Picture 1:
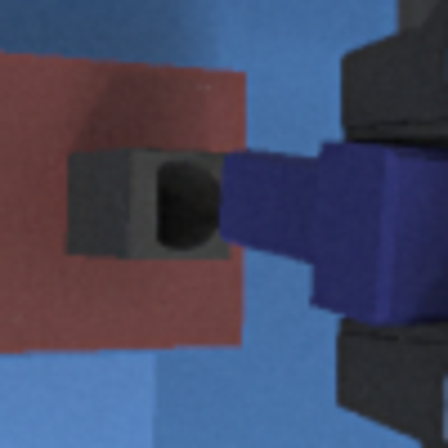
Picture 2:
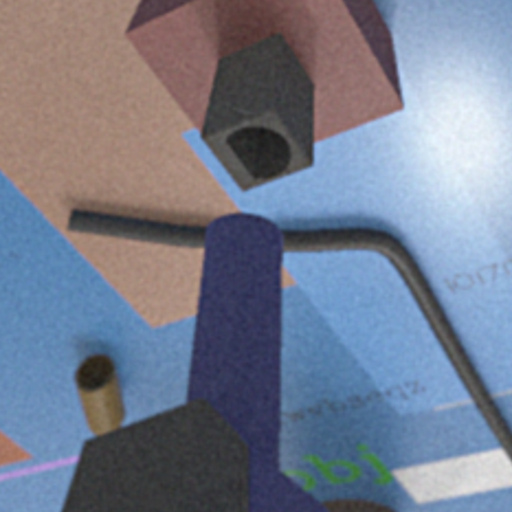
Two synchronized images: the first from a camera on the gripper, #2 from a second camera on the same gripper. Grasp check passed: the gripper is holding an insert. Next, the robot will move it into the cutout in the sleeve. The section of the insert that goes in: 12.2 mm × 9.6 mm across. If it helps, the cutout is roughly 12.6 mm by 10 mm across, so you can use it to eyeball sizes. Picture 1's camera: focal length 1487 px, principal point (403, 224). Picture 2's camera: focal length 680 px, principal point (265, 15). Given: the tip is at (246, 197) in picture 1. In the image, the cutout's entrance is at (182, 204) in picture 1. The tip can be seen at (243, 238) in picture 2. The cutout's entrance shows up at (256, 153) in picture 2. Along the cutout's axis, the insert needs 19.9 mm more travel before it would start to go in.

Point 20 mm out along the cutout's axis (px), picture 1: (247, 203)
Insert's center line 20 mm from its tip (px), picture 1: (322, 212)
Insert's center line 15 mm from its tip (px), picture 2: (236, 331)
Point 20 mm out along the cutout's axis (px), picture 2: (246, 241)
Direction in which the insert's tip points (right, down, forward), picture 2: [0.03, -0.58, 0.81]
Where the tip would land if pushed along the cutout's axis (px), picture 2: (254, 150)
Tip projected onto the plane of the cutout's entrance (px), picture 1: (182, 198)

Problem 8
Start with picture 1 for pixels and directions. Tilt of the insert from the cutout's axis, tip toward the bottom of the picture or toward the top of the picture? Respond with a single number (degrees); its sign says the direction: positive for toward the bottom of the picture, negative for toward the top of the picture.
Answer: -5

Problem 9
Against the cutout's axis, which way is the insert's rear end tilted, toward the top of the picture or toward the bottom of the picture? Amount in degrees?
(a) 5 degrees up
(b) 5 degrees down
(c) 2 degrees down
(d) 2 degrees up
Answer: b

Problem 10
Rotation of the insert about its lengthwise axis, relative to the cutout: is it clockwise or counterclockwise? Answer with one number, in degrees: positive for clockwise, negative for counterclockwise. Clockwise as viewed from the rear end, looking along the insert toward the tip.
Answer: 0

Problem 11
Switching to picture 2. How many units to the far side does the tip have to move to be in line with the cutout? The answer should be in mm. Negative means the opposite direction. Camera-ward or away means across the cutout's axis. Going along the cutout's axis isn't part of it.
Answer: 1
